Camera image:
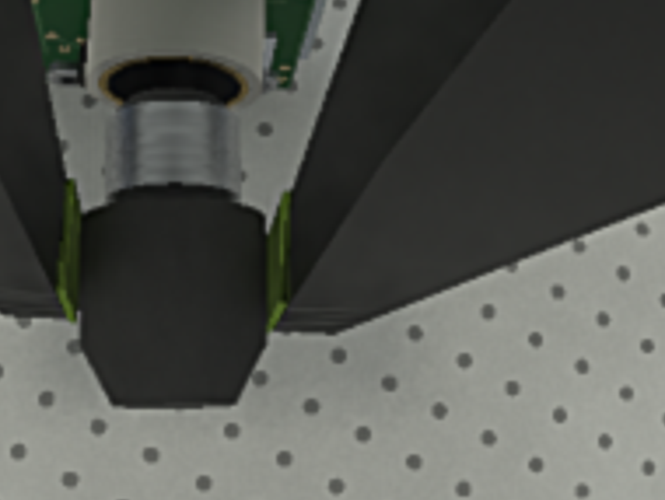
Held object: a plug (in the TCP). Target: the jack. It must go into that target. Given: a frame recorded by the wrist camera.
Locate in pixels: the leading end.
[173, 104]
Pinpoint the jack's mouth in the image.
[173, 86]
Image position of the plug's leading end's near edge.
[174, 88]
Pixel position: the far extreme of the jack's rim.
[172, 111]
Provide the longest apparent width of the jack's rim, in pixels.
136 px
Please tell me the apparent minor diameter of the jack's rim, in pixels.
53 px
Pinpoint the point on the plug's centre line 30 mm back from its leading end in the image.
[173, 360]
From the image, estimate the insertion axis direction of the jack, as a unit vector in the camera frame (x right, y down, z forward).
[0.02, -1.00, 0.06]
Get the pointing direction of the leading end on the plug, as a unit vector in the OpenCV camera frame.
[-0.01, -1.00, 0.01]
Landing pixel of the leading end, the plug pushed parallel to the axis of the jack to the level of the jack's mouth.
[173, 89]
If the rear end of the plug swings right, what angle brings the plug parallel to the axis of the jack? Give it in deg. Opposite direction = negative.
-2
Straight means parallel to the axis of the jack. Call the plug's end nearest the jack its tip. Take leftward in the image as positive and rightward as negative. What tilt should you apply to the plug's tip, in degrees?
-2°
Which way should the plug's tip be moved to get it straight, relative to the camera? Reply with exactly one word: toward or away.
away
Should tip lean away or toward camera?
away
